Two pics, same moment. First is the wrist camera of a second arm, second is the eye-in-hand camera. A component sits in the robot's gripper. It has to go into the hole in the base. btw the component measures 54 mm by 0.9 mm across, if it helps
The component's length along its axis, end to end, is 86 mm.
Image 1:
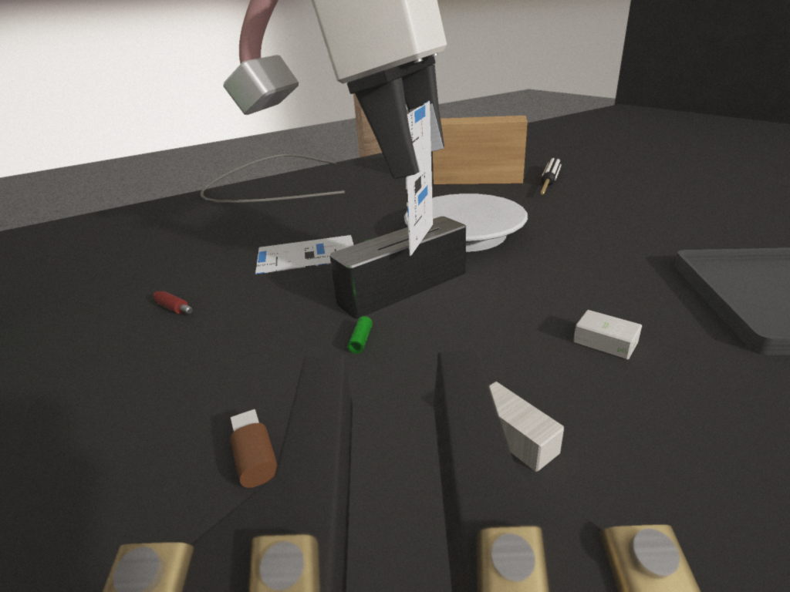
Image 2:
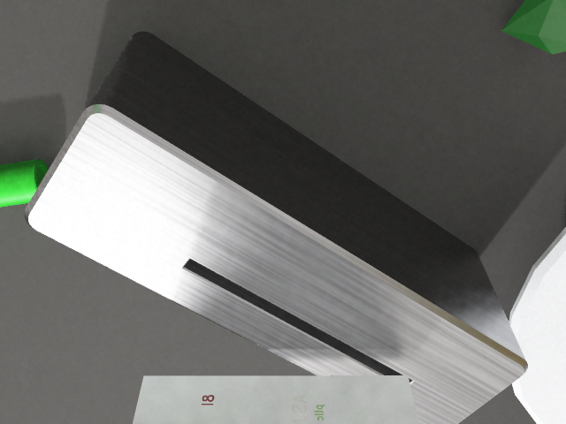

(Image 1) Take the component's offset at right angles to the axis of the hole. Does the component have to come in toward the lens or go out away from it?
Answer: out
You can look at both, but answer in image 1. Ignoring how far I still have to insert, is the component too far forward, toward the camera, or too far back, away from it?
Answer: It's too far forward.
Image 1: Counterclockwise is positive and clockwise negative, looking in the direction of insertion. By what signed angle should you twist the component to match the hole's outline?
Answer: -35.8°
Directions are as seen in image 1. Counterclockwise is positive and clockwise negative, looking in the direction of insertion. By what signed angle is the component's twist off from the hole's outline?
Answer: +35.8°
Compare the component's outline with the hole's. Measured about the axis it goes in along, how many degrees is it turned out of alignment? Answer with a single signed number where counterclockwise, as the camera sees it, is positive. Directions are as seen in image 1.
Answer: +35.8 degrees
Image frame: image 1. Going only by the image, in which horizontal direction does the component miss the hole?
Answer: Rightward
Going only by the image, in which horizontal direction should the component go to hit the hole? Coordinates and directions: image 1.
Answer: Leftward
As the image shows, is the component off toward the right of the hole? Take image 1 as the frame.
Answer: Yes
